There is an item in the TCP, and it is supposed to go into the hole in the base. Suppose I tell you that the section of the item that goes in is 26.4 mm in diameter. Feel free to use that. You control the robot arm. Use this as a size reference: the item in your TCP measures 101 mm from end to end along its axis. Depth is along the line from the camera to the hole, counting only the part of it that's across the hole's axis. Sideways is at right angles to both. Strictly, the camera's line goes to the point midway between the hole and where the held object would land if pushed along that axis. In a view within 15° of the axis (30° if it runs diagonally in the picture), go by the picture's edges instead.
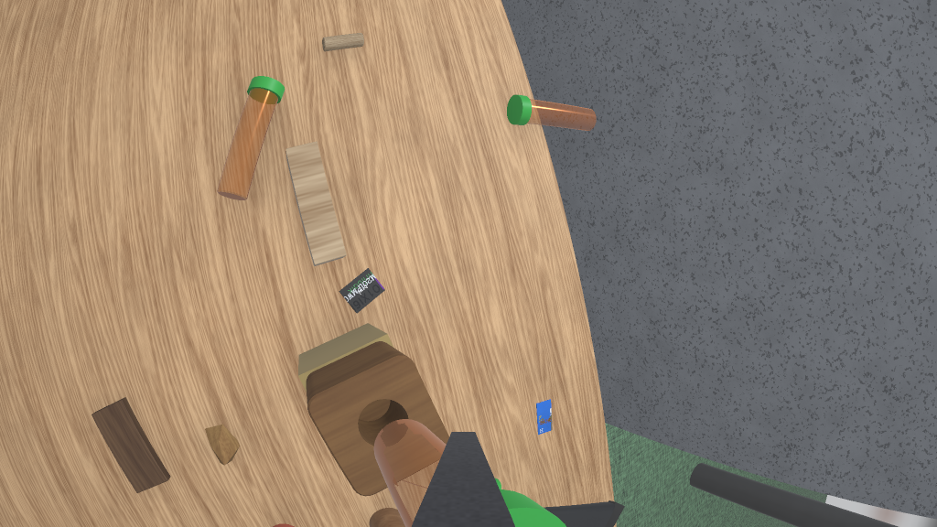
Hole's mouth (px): [383, 423]
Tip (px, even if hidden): [404, 448]
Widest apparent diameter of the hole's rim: 51 px
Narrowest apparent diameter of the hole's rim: 47 px
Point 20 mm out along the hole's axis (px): [392, 436]
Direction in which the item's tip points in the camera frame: [-0.33, 0.16, 0.93]
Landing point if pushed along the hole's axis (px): [382, 416]
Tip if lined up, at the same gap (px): [405, 456]
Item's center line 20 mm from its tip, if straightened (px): [418, 467]
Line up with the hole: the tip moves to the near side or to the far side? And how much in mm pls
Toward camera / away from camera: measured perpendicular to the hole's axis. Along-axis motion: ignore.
3.7 mm to the far side
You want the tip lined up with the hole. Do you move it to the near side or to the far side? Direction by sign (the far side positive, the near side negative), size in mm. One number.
3.7
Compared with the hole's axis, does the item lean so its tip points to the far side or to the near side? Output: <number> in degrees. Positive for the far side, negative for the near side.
8
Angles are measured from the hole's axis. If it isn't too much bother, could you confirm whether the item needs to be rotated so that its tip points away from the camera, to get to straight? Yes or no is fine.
No
